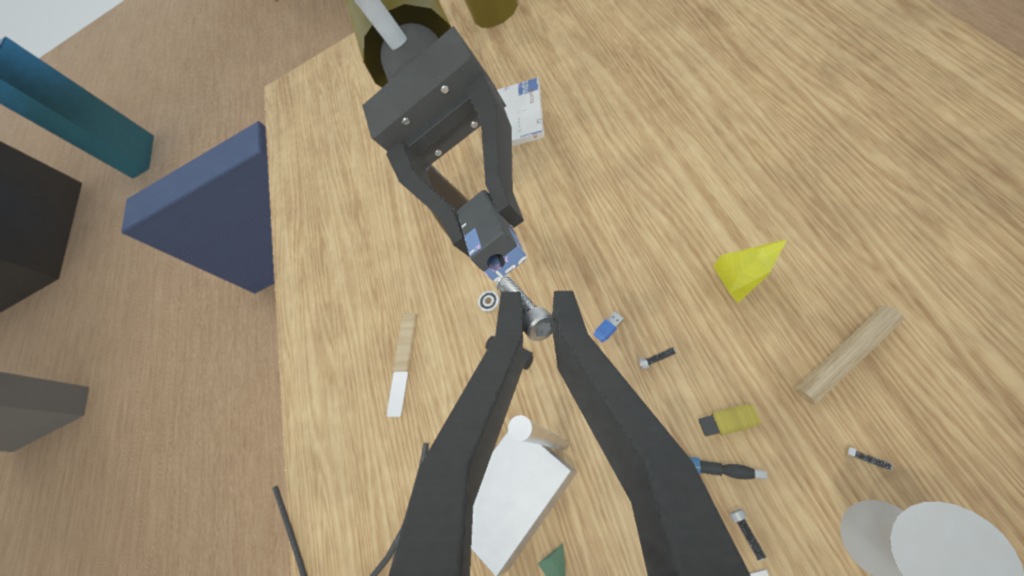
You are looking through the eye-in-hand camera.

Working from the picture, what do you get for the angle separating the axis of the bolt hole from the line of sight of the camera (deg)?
34 deg

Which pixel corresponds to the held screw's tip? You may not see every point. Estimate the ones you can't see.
(503, 283)

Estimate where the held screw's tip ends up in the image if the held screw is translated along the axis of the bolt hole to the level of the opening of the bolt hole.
(489, 244)

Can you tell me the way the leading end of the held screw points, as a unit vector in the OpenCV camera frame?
[-0.44, -0.51, 0.74]

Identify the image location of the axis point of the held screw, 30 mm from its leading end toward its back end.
(537, 322)

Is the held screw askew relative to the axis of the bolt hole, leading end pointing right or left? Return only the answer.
left

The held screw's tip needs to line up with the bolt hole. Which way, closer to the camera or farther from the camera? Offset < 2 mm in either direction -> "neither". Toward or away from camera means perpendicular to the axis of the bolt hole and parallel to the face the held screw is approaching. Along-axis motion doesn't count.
farther

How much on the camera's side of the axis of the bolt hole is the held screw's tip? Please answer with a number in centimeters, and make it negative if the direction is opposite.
1.1

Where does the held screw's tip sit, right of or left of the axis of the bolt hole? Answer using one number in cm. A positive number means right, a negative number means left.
0.0

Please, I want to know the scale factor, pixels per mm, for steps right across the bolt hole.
2.0
